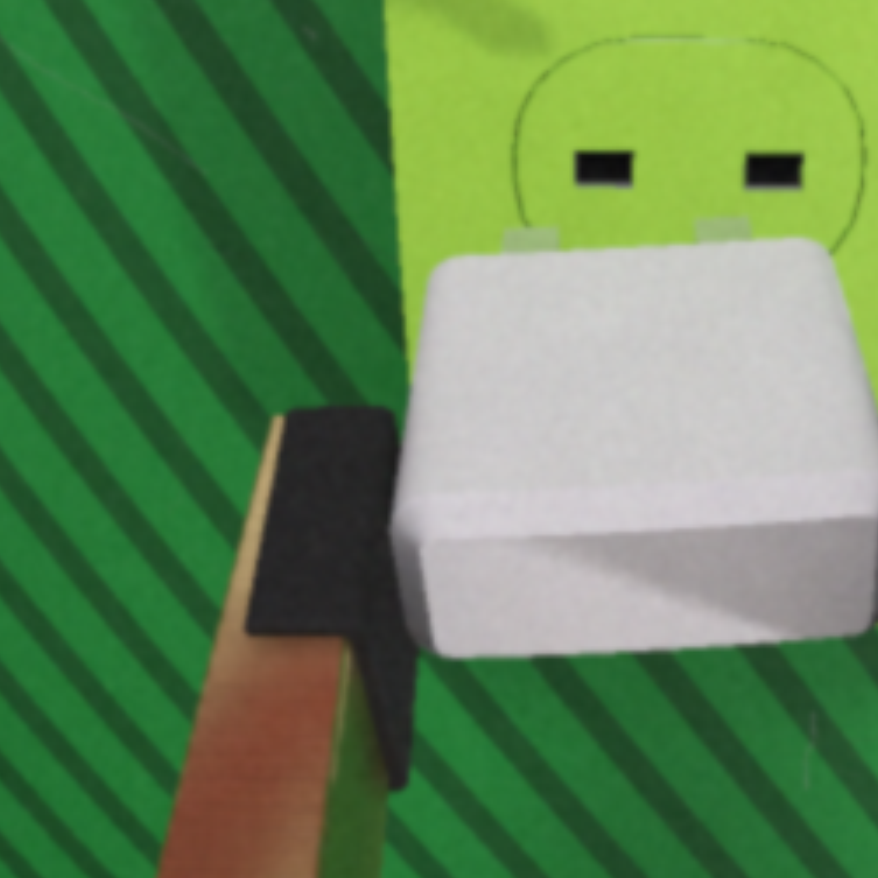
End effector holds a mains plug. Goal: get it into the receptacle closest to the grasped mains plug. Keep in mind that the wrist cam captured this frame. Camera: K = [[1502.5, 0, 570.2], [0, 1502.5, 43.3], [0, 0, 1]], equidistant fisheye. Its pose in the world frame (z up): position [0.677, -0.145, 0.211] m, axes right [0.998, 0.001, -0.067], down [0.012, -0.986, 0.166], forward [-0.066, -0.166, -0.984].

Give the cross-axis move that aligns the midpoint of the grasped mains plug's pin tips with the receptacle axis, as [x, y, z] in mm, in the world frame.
[7.4, -1.8, -0.4]

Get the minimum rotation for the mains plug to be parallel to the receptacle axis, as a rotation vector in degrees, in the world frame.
[-1, -4, -1]

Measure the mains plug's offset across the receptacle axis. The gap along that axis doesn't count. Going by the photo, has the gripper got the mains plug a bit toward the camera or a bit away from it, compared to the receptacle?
A bit toward the camera, 2 mm.

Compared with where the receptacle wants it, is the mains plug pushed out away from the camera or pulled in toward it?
Pulled in

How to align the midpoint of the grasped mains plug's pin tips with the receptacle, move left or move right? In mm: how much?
right, 7 mm

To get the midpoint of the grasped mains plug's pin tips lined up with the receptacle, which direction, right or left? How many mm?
right, 7 mm

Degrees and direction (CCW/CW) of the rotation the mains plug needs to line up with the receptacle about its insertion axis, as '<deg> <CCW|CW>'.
3 CW

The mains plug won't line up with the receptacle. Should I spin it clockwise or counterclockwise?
Spin it 3° clockwise.

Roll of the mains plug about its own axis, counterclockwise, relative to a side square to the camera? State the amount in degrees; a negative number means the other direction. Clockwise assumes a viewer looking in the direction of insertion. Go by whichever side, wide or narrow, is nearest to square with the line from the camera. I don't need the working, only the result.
-1

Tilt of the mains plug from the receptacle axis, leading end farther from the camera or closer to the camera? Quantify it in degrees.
closer, 1 degree

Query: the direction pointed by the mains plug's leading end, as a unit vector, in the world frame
[-0.07, 0.21, -0.98]

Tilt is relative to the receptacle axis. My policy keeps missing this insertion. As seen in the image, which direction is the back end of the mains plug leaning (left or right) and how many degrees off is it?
Right, 4 degrees

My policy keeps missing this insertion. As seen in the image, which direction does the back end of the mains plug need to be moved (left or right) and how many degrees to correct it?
Left, 4 degrees

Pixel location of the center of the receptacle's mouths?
(688, 170)

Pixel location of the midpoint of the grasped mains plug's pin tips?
(626, 235)

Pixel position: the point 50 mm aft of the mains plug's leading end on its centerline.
(646, 510)

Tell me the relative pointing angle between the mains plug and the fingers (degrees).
7 degrees

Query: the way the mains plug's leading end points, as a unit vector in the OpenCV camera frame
[0.00, -0.37, 0.93]

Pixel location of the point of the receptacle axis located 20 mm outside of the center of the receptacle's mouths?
(689, 243)

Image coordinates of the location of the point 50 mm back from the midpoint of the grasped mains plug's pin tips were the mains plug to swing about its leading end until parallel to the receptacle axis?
(607, 503)

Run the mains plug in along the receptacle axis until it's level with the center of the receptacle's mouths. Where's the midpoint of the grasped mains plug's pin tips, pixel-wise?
(631, 157)
